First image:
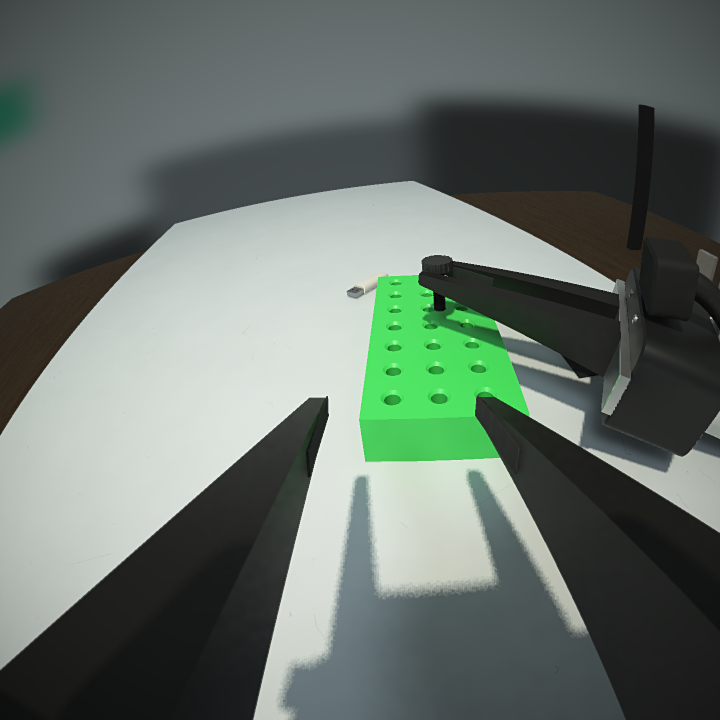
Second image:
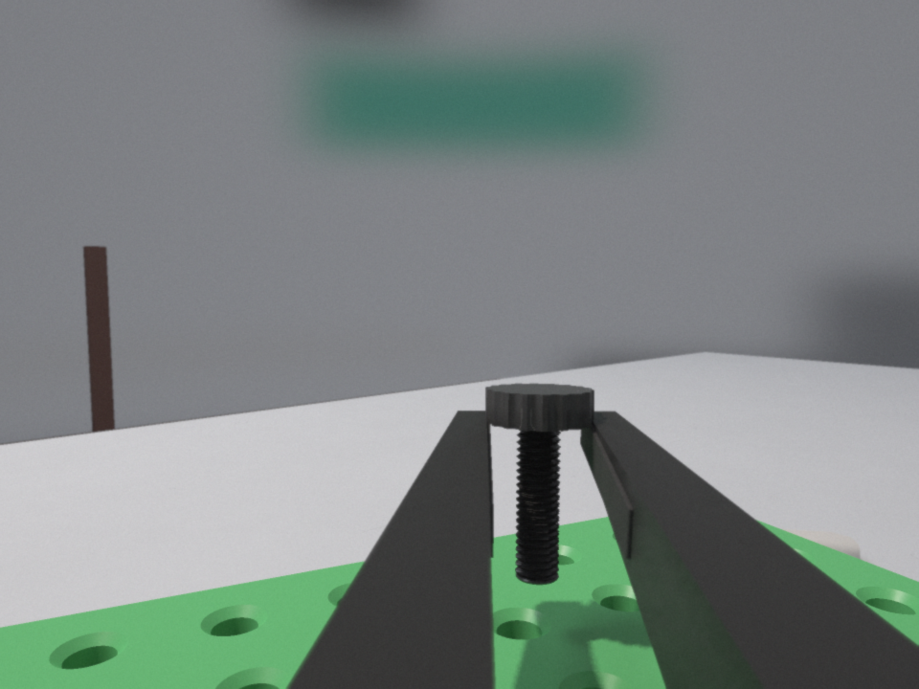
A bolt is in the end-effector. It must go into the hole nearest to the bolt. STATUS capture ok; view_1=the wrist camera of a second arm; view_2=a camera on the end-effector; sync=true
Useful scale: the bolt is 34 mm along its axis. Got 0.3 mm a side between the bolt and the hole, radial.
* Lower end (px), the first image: [439, 309]
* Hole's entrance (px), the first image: [431, 324]
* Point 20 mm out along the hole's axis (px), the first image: [430, 297]
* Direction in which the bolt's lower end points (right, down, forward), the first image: [0.14, 0.83, 0.54]
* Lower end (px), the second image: [536, 576]
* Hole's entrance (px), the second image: [519, 622]
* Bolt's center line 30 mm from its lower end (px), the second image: [539, 410]
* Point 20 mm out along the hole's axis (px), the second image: [520, 519]
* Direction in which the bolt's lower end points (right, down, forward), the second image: [-0.01, 1.00, 0.04]
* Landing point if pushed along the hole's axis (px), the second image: [536, 637]
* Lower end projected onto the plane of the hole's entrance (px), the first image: [439, 324]

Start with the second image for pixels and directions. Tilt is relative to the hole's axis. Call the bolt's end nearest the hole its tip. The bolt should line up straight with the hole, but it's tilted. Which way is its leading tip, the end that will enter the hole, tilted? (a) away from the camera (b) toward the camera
b

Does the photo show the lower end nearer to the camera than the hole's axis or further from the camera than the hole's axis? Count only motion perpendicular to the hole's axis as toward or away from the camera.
Nearer

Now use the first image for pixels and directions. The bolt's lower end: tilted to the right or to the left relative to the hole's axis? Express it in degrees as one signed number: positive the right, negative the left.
2

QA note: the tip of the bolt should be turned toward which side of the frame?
Left
